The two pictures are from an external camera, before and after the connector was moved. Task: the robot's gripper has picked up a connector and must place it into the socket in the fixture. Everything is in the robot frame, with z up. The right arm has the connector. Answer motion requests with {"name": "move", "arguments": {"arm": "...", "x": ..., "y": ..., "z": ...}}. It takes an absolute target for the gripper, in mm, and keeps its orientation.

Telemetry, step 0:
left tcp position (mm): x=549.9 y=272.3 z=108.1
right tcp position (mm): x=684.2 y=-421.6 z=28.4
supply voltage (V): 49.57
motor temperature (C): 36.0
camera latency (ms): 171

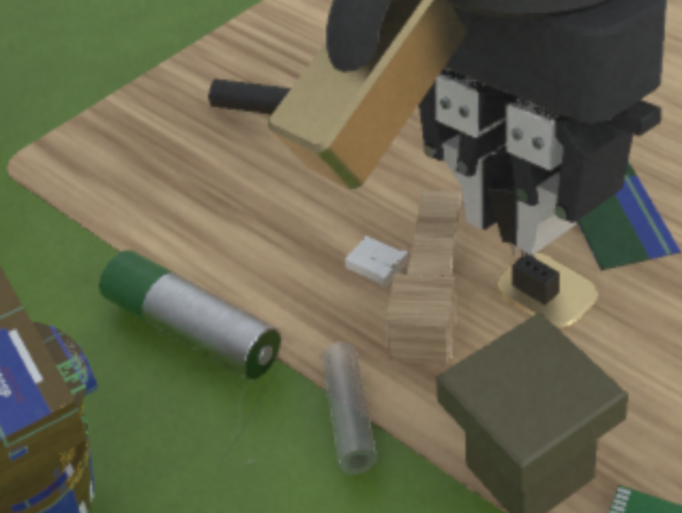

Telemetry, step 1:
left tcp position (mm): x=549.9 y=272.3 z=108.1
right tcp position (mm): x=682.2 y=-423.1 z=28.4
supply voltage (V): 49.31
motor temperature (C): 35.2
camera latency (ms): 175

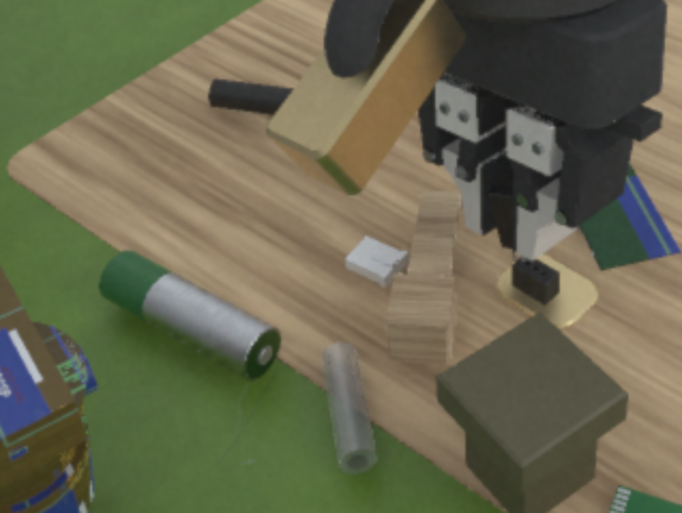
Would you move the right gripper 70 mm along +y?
{"name": "move", "arguments": {"arm": "right", "x": 682.2, "y": -353.1, "z": 28.4}}
